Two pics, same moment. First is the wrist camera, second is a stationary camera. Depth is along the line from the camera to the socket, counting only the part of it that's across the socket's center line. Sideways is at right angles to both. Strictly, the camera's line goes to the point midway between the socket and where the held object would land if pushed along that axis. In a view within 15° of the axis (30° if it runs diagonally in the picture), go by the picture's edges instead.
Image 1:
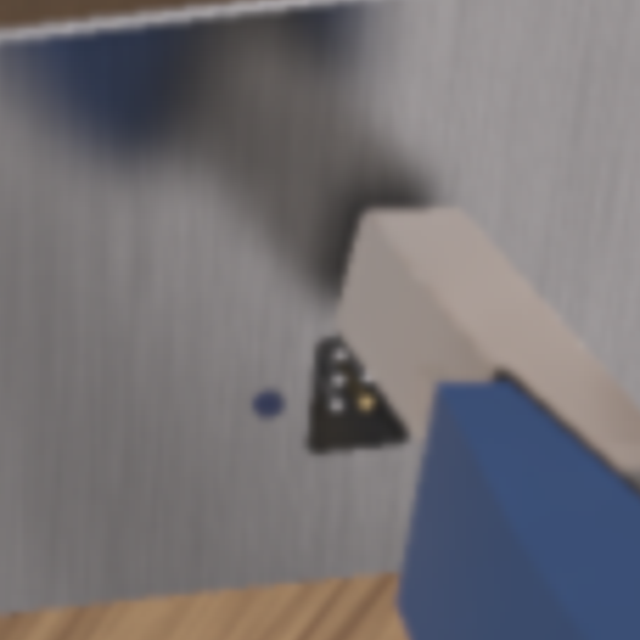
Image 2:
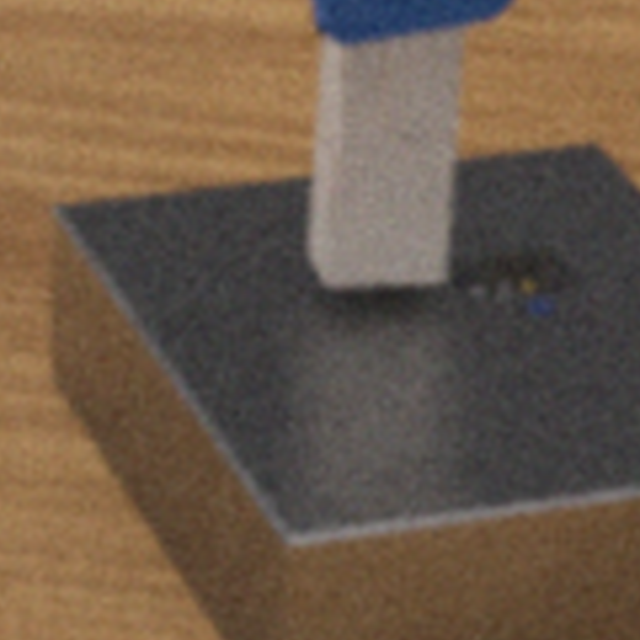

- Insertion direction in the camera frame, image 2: [-0.04, 0.84, 0.55]
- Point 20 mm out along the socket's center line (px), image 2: (523, 18)
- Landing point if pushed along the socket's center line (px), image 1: (386, 256)
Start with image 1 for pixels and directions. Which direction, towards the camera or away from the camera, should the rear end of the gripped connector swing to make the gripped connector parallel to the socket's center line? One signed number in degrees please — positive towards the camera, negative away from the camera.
2
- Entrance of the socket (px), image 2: (509, 274)
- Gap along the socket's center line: 1.5 mm
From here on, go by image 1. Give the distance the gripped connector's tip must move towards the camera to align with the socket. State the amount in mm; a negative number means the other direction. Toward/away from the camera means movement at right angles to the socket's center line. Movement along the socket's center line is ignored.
-8.1
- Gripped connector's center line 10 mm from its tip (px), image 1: (471, 360)
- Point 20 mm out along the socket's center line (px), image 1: (512, 589)
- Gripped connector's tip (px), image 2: (376, 268)
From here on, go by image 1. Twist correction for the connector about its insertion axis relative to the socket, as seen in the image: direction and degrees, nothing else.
counterclockwise 7°
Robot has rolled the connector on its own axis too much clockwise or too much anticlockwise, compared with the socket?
clockwise
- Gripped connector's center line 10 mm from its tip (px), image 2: (385, 141)
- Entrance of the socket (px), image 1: (363, 391)
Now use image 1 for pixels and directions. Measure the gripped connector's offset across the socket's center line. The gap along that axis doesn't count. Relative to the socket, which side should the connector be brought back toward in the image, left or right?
Left
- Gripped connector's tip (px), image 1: (396, 267)
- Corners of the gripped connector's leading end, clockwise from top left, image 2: (306, 251), (425, 248), (446, 285), (325, 289)
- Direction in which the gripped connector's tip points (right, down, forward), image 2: [-0.08, 0.84, 0.54]
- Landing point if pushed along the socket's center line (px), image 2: (375, 286)
